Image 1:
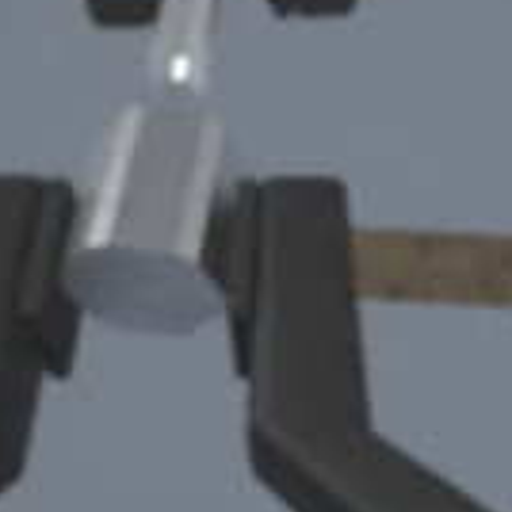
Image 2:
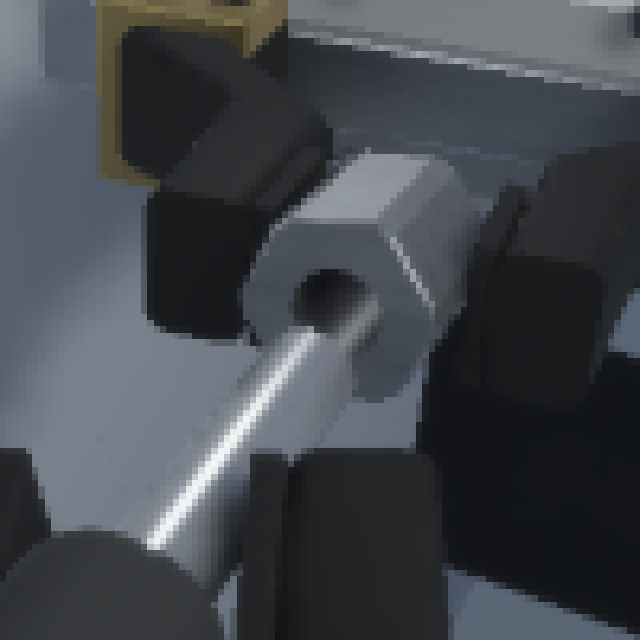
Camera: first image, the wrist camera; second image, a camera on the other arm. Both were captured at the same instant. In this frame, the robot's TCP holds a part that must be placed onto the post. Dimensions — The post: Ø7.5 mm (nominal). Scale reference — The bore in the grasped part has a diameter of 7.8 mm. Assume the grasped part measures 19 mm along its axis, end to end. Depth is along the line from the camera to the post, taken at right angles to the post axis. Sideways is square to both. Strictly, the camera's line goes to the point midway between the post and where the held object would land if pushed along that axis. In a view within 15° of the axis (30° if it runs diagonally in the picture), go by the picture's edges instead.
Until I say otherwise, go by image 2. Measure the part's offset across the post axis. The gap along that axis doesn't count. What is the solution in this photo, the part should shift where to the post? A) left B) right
B
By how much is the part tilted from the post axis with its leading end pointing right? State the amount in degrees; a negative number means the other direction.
-2
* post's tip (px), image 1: (175, 90)
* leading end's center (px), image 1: (175, 156)
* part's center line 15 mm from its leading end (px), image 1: (150, 263)
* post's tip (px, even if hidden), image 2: (313, 366)
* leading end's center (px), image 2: (336, 313)
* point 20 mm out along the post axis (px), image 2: (382, 274)
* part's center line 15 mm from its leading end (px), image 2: (390, 252)
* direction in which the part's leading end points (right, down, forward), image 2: [-0.27, 0.51, -0.82]
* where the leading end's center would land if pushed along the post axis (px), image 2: (297, 364)
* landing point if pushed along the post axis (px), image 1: (186, 91)
